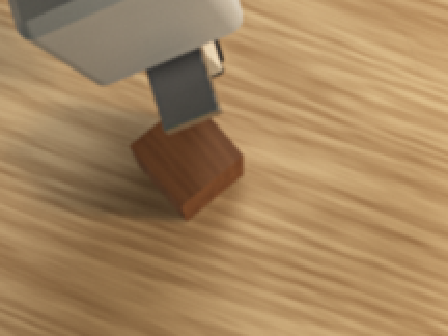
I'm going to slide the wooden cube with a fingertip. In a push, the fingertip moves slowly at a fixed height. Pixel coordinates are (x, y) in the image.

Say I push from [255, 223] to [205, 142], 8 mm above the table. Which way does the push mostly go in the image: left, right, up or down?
up

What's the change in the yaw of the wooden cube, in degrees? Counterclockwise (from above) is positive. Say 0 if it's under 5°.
48
